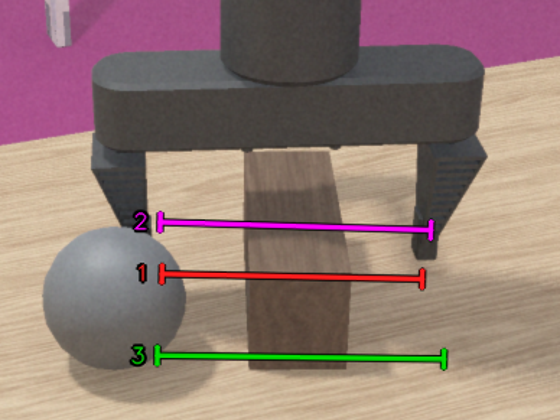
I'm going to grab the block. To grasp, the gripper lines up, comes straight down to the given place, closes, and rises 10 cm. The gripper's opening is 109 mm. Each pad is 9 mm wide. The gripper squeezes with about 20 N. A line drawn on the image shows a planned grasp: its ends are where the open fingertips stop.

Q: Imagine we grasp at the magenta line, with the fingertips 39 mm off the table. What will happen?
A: It's held firmly, and lifts cleanly.
